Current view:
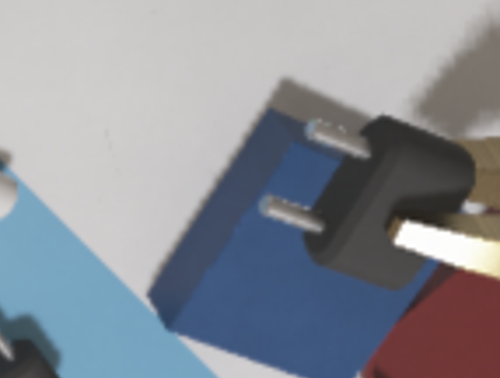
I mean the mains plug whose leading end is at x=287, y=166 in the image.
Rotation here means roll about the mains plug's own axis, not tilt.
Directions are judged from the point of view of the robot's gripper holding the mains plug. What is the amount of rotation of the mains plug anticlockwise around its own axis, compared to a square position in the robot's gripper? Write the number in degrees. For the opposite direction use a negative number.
-7
